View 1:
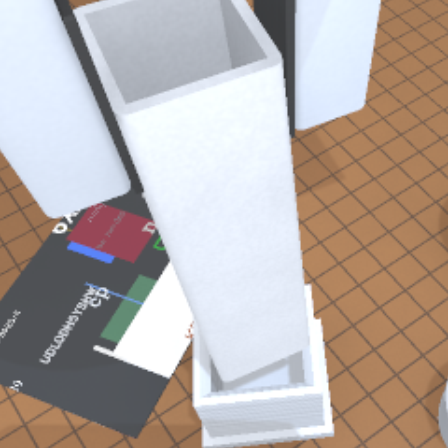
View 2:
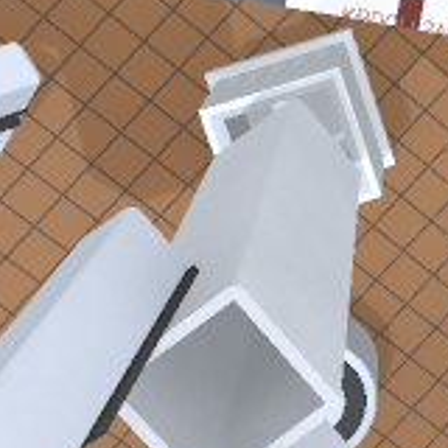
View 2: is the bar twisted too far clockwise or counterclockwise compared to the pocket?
counterclockwise
